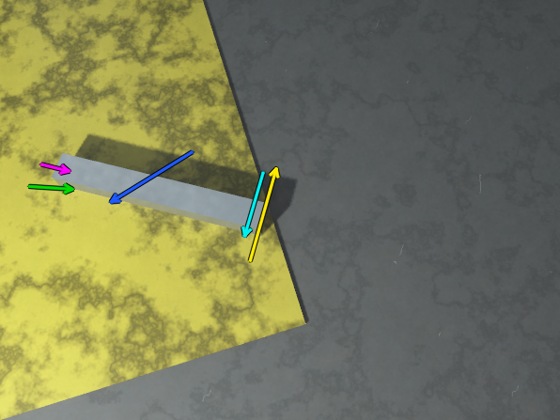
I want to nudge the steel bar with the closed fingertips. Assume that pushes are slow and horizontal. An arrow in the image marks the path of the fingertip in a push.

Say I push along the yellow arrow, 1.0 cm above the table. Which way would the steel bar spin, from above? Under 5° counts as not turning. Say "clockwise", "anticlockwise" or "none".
anticlockwise
